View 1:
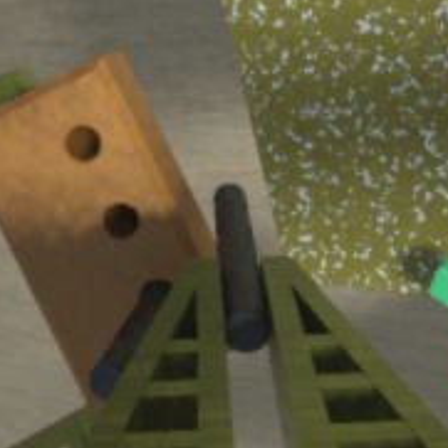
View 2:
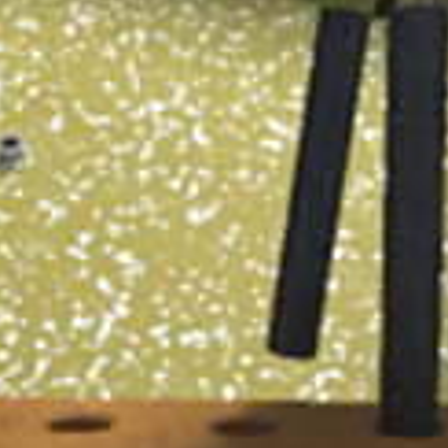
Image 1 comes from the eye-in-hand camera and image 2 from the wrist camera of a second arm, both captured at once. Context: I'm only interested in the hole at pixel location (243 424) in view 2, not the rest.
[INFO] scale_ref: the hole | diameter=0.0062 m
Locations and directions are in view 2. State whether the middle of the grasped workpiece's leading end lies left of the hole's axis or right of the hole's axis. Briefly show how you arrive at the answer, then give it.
Tip at [290, 355], hole at [243, 424]
Gap along the axis ≈ 1.4 mm
Pushed straight in, it lands at [290, 368]
Its miss has a component of 46.4 px right
Scale that way ≈ 10.11 px/mm
Offset = 46.4 / 10.11 = 4.6 mm
=> right
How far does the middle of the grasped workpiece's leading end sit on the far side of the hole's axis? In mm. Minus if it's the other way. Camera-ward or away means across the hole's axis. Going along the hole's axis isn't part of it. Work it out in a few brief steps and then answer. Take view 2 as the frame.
View 2: tip at [290, 355], hole at [243, 424]
View 1: tip at [229, 198], hole at [120, 221]
Let g be the gap along the axis, d the offset away from view 2's camera, and s the offset to the right in view 2
s ≈ 4.6 mm
In view 2 it looks 7.1 mm out along the axis: 0.95 g + 0.3 d - 0.01 s = 7.1
In view 1 it looks -15.7 mm out along the axis: 0.31 g - 0.9 d + 0.29 s = -15.7
Solving: g = 1.4 mm, d = 19.4 mm
=> 19.4
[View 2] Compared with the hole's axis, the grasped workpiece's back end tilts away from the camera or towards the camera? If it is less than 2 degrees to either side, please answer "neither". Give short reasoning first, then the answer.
If it were straight, the grasped workpiece would be seen about 75° from end-on
It's seen about 81° from end-on
Its back end leans 81 - 75 = 6° away from the camera, so its tip points towards the camera
=> away
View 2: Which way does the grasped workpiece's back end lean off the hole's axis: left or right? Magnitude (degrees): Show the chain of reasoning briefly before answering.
Tip at [290, 355]
30 mm back along its center line: [336, 69]
If it were straight, that would be at [293, 66]
The difference has a component of 44.4 px right
At about 9.79 px/mm, that's 44.4 / 9.79 = 4.5 mm
Its back end leans asin(4.5 / 30) = 9° that way, so its tip points left
=> 9 degrees right
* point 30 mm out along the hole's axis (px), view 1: [74, 268]
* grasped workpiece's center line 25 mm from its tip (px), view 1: [236, 247]
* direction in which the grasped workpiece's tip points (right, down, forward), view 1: [-0.07, -0.17, 0.98]
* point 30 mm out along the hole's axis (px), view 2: [244, 95]
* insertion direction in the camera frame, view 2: [-0.01, 0.98, 0.20]
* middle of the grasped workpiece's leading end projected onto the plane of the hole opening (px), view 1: [230, 196]
